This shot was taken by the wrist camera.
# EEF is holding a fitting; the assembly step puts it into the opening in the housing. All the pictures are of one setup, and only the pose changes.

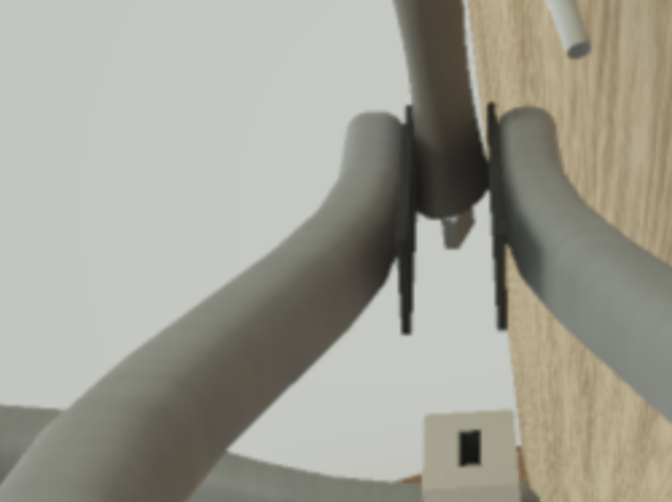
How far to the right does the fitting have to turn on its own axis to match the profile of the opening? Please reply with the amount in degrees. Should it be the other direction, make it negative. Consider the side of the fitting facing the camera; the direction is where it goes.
18
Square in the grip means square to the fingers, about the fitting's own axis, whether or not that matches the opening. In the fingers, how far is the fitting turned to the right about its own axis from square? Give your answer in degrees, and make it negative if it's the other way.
-18
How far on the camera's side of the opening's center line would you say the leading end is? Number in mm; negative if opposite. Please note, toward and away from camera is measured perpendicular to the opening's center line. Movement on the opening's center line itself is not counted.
-10.5
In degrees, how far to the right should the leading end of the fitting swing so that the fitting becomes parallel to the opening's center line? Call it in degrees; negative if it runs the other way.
-3

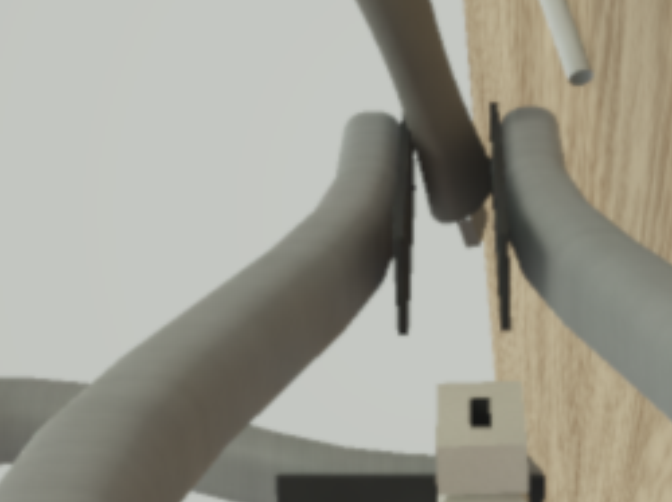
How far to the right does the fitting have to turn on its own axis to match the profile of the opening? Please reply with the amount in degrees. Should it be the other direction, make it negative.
11
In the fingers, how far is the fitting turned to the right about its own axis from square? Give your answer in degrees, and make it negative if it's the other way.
-10
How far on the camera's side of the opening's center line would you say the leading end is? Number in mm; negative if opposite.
1.9
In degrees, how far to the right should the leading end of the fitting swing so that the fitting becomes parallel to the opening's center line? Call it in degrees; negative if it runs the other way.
-15

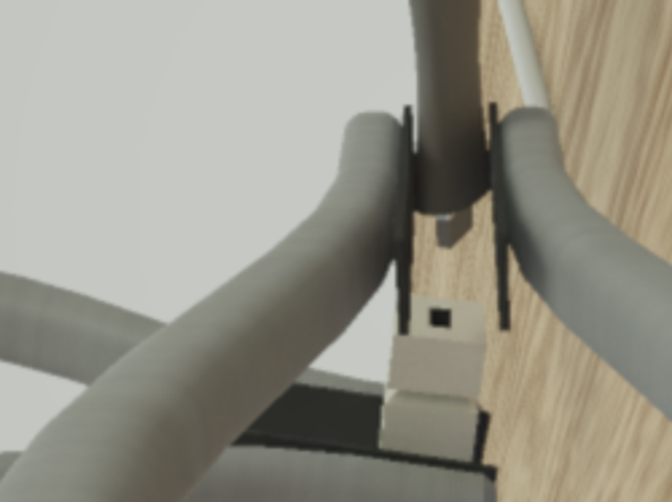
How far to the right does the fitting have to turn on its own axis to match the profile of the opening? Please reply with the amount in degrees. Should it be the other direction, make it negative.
24
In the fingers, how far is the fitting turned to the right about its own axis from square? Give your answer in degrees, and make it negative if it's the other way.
-24
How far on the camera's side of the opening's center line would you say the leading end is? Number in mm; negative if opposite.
4.2
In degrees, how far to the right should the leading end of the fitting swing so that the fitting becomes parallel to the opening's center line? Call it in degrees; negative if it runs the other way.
-8

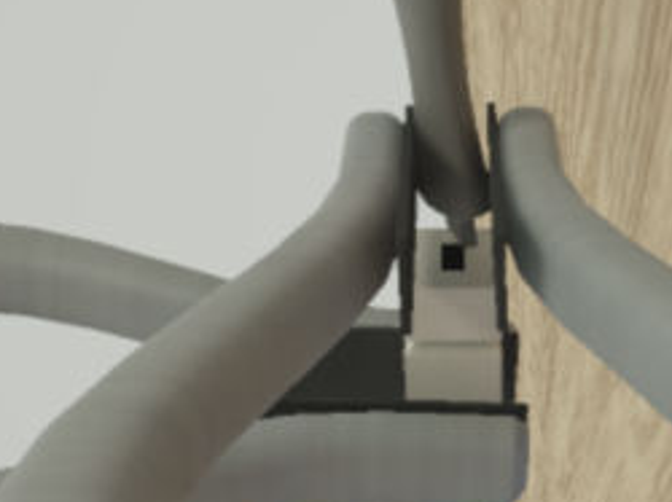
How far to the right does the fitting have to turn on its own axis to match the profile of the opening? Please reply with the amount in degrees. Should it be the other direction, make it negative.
-19
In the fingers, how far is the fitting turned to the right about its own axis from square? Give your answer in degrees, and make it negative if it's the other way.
19
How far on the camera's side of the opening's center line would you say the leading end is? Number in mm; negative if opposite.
-2.9
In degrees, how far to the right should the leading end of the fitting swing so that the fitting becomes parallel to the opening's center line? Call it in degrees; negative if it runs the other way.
-7

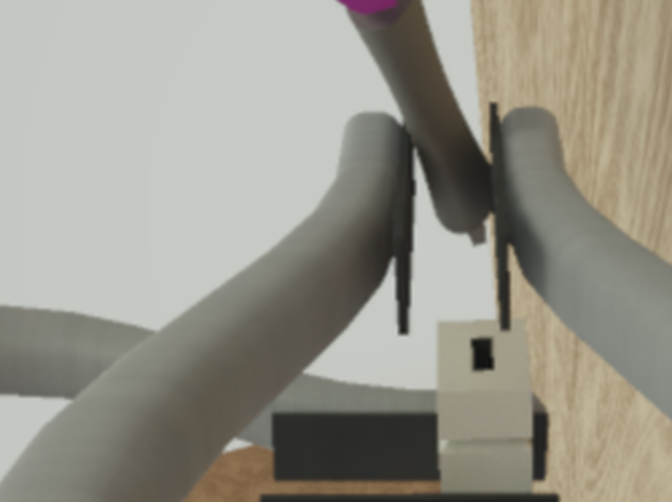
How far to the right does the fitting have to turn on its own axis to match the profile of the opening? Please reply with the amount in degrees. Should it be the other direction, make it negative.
0
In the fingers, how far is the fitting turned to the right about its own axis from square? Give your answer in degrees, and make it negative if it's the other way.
2
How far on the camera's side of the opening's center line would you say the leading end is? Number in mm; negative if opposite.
-5.6
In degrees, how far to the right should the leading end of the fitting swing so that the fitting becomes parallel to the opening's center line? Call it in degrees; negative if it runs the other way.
-16

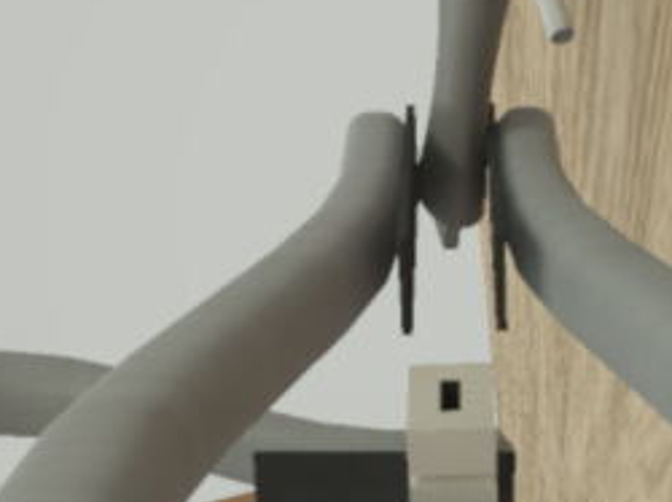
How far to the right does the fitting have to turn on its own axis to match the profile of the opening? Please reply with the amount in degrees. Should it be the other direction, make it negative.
-12
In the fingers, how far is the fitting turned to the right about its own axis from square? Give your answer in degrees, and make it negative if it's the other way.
11
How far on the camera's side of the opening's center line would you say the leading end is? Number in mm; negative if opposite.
5.2
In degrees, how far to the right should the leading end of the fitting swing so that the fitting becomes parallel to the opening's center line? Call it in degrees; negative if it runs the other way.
7

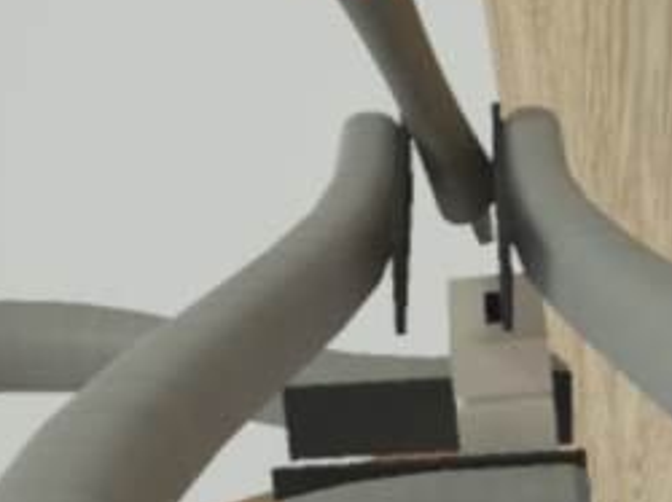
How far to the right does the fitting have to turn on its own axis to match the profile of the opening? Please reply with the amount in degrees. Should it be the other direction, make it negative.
0
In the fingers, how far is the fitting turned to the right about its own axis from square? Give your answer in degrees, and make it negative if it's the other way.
1
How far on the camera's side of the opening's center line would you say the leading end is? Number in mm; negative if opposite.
-9.2
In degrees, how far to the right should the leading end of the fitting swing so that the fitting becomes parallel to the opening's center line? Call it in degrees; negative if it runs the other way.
-16

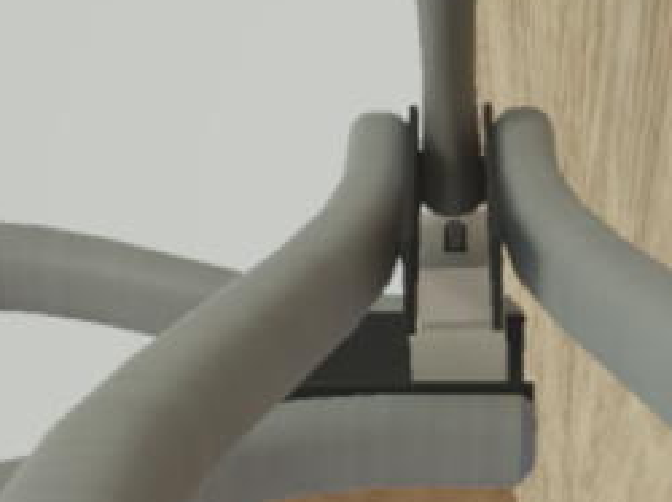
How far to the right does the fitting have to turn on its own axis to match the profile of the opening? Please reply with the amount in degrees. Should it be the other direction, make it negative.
0
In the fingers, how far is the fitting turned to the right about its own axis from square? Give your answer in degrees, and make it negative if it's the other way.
0
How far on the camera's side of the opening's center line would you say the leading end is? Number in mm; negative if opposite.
0.0
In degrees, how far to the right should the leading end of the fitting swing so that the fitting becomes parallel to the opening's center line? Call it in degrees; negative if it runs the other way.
0
